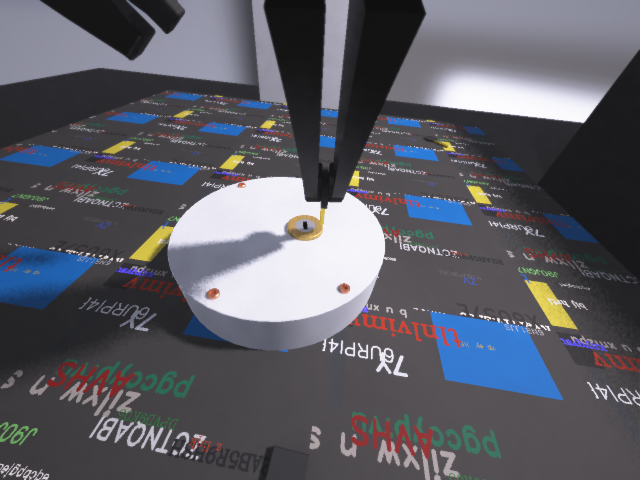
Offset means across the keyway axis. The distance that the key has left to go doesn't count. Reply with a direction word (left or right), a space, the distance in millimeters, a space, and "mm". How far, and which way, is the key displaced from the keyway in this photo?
right 11.6 mm
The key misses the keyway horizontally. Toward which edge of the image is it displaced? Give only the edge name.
right
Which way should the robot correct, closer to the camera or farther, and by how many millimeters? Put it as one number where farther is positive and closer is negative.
+3.2 mm
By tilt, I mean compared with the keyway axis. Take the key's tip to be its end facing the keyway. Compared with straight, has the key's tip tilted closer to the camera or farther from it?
Farther from the camera.
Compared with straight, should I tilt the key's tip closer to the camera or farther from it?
Closer to the camera.
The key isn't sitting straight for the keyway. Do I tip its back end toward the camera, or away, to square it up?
Away
